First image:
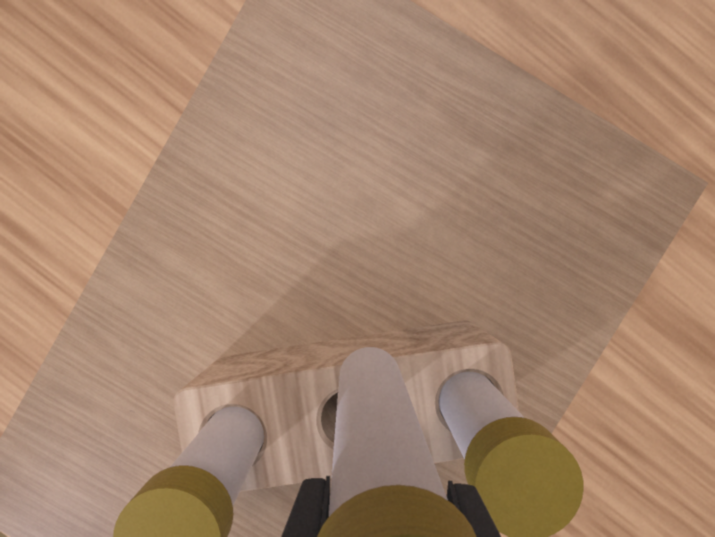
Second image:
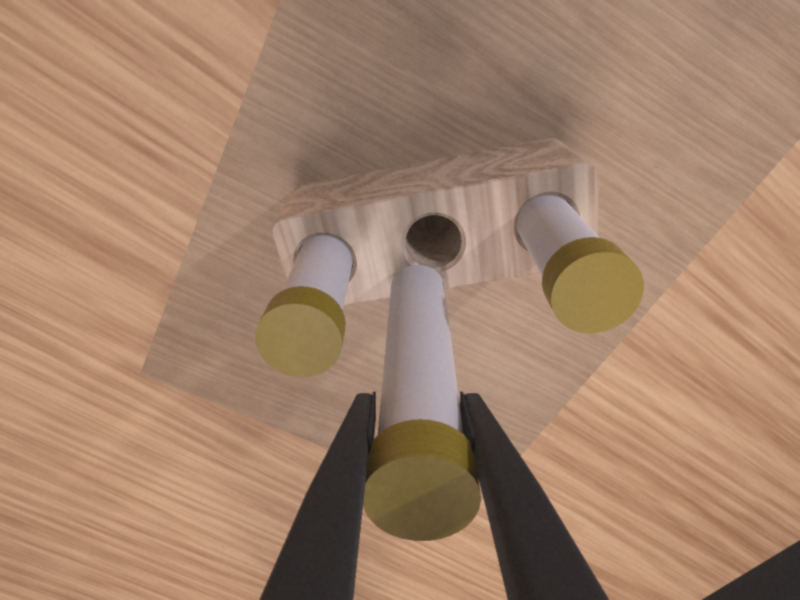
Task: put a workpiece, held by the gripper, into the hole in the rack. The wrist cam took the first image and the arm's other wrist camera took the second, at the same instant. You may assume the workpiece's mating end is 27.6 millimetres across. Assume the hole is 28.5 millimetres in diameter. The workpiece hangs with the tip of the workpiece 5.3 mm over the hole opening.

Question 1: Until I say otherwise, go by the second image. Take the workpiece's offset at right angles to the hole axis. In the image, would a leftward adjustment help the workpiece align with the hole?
No

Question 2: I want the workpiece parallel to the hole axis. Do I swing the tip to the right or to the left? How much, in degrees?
1 degree left

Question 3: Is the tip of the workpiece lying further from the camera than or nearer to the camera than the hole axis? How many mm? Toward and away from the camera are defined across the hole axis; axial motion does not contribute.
22 mm further

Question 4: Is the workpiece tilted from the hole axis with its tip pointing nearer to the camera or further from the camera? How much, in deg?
1 degree further
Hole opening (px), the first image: (350, 420)
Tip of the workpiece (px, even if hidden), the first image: (369, 376)
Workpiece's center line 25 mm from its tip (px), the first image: (372, 395)
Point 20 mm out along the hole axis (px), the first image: (350, 438)
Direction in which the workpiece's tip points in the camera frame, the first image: [-0.02, -0.07, 1.00]
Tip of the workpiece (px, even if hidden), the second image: (417, 288)
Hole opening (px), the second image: (433, 243)
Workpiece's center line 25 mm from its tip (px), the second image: (418, 312)
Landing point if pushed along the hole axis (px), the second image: (417, 284)
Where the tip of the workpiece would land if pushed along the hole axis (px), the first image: (369, 373)

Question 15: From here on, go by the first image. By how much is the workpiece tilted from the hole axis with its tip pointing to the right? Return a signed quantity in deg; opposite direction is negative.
-1

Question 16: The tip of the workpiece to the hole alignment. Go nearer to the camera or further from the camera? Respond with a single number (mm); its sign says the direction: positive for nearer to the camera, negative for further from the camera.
-22
